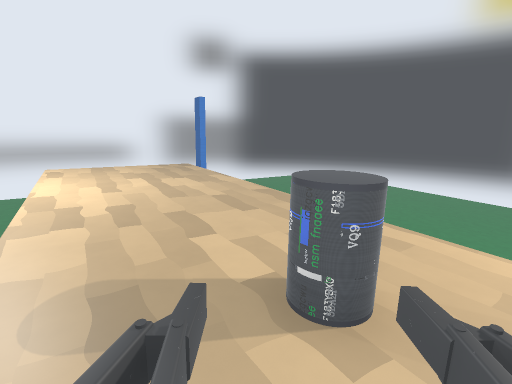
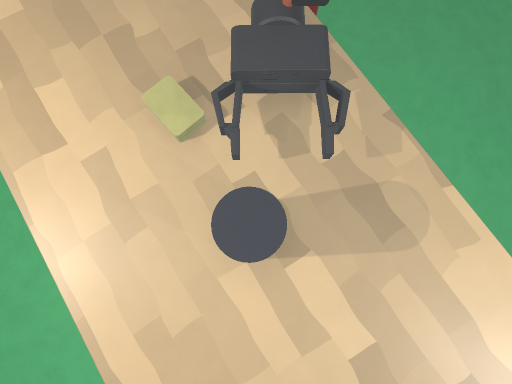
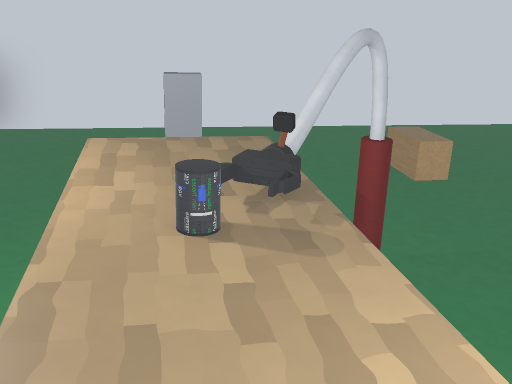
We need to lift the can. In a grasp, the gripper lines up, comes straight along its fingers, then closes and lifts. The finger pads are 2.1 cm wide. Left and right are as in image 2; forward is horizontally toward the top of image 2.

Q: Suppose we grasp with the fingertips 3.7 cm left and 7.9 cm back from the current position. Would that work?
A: Yes.
